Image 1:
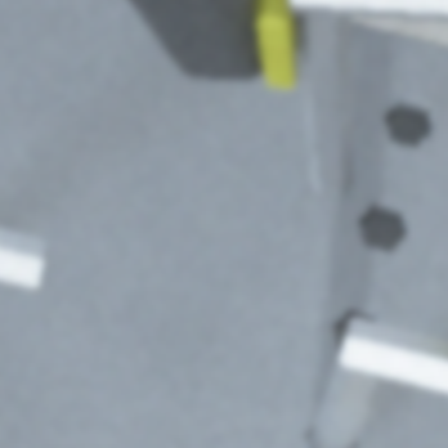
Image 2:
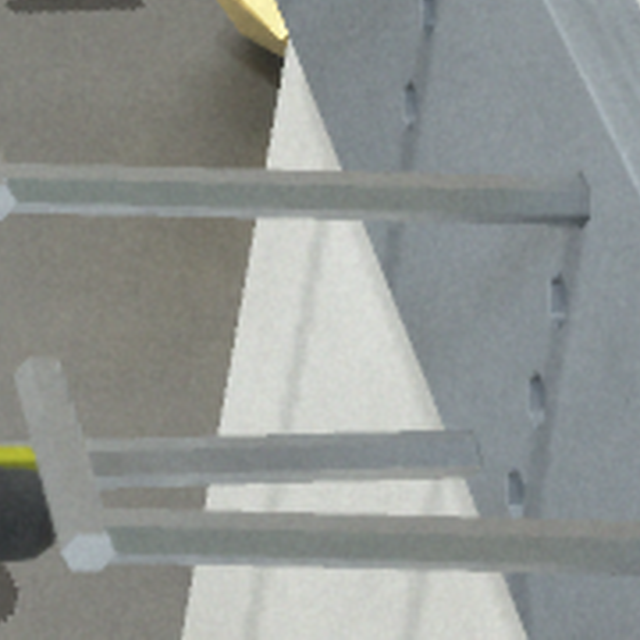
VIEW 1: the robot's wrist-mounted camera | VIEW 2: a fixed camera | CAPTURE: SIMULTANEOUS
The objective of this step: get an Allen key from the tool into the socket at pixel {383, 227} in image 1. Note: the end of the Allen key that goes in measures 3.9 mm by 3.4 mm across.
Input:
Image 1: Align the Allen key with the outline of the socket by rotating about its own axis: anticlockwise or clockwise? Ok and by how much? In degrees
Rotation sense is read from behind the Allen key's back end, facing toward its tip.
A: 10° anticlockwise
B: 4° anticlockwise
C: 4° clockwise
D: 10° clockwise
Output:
D
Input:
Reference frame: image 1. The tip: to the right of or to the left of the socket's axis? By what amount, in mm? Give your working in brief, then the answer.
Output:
Tip at [332, 181], socket at [383, 227]
Gap along the axis ≈ 6.2 mm
Pushed straight in, it lands at [328, 198]
Its miss has a component of 55.2 px to the left
Scale that way ≈ 11.15 px/mm
Offset = 55.2 / 11.15 = 5.0 mm
Answer: Left, 5.0 mm
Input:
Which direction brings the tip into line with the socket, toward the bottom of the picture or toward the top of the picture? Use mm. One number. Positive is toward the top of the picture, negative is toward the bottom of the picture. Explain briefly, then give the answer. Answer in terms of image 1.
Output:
Tip at [332, 181], socket at [383, 227]
Gap along the axis ≈ 6.2 mm
Pushed straight in, it lands at [328, 198]
Its miss has a component of 27.8 px toward the top of the picture
Scale that way ≈ 10.92 px/mm
Offset = 27.8 / 10.92 = 2.5 mm
Answer: -2.5
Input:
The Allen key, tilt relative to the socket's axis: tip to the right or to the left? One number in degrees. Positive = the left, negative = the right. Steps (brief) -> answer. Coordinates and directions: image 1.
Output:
Tip at [332, 181]
30 mm back along its center line: [327, 79]
If it were straight, that would be at [357, 87]
The difference has a component of 30.2 px to the left
At about 13.26 px/mm, that's 30.2 / 13.26 = 2.3 mm
Its back end leans asin(2.3 / 30) = 4° that way, so its tip points to the right
Answer: -4
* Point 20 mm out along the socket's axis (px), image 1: [403, 173]
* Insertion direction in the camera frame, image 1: [-0.09, 0.14, 0.99]
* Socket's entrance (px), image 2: [536, 399]
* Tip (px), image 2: [474, 453]
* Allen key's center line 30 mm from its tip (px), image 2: [105, 463]
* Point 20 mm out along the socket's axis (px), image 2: [288, 393]
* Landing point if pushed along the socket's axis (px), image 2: [551, 455]
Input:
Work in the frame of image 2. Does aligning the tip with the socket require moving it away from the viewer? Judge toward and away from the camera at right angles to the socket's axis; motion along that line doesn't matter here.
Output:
Yes
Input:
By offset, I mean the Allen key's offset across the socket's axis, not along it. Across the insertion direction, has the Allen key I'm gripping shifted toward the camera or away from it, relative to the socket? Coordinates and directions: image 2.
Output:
It has shifted toward the camera.
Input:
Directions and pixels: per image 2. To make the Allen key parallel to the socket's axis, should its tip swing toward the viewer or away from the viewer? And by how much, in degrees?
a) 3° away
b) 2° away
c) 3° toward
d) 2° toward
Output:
c
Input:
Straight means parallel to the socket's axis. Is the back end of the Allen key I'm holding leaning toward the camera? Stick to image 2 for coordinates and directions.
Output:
Yes.
